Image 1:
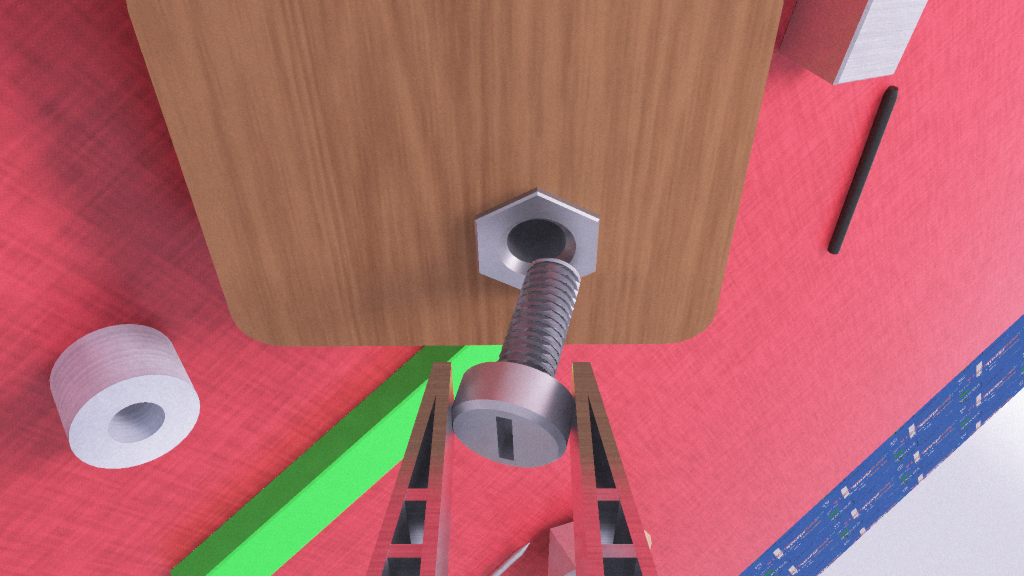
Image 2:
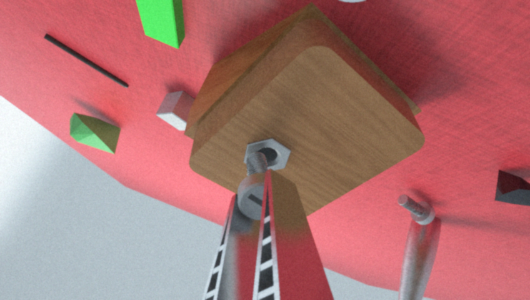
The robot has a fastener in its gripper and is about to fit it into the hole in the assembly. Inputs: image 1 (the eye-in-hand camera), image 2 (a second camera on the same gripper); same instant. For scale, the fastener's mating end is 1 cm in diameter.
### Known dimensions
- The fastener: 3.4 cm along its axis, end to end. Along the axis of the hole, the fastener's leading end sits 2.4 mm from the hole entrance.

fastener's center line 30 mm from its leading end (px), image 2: (260, 197)
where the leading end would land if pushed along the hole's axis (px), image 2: (256, 156)

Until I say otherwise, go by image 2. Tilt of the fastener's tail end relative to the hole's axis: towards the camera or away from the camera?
towards

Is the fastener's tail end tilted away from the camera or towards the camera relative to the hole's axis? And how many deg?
towards, 15.5°
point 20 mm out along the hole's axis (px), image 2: (267, 189)
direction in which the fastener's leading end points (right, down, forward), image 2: [-0.08, -0.49, 0.87]
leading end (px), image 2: (256, 160)
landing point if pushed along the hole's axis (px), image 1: (553, 265)

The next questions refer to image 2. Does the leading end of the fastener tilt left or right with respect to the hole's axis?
left

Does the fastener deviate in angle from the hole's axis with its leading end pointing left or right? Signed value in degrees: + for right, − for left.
-4.6
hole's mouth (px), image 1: (536, 248)
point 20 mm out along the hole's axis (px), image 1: (539, 332)
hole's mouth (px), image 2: (267, 157)
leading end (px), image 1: (554, 274)

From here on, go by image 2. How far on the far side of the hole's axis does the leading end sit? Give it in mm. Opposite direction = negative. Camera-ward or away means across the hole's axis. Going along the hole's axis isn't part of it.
0
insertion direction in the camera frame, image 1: [0.00, -0.71, 0.71]
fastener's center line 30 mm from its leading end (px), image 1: (511, 417)
